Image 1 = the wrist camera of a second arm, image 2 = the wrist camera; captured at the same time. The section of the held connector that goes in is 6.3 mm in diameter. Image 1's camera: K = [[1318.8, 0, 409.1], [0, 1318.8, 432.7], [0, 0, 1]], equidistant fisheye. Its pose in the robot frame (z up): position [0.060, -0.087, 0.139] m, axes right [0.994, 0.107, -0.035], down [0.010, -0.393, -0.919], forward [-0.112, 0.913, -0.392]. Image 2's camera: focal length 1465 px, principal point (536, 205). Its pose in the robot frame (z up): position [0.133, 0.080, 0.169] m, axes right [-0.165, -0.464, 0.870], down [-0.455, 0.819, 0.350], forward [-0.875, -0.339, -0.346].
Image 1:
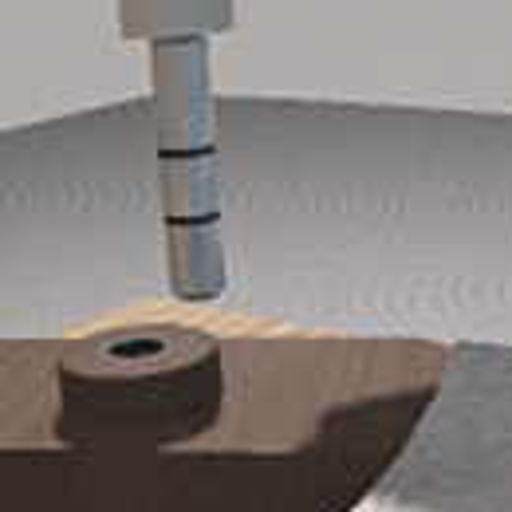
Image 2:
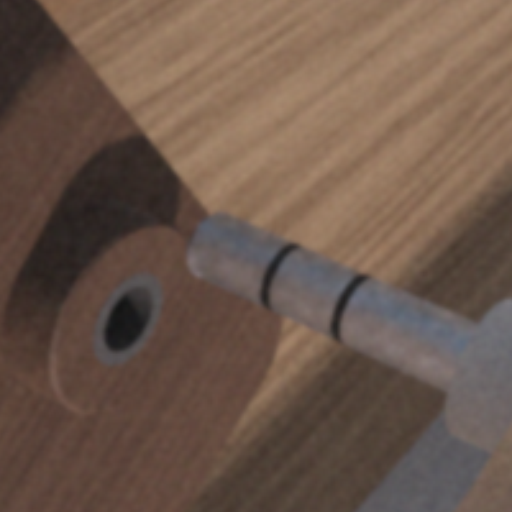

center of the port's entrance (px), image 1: (137, 348)
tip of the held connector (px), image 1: (199, 295)
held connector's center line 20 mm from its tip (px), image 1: (184, 122)
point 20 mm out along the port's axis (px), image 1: (120, 189)
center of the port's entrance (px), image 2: (128, 319)
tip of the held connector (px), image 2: (202, 240)
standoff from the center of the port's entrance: 9.0 mm
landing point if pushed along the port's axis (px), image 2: (126, 205)
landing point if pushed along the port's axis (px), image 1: (206, 370)

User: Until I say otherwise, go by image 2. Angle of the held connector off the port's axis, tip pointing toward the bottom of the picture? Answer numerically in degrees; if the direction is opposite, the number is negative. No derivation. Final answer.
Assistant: 0.0

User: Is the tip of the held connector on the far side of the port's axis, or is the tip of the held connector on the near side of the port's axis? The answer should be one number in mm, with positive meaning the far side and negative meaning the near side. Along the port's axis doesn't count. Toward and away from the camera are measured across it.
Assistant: -9.0

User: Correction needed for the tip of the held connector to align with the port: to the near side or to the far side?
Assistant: far side
